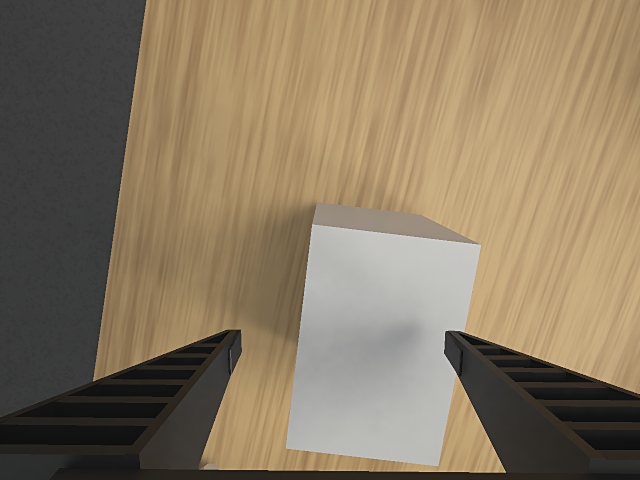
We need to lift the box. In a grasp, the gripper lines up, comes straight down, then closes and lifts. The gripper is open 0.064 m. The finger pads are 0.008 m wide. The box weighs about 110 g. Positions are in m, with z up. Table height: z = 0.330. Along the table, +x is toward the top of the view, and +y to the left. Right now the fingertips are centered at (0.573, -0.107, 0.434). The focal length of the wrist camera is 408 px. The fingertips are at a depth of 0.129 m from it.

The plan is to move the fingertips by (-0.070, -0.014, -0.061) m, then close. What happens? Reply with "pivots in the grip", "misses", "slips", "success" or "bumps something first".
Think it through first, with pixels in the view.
Open fingertips: (299, 422) and (430, 423)
Their height above the table: 0.044 m
Way in: clear.
Between the pads: nothing. They close 0.009 m to the side of it.
Answer: misses
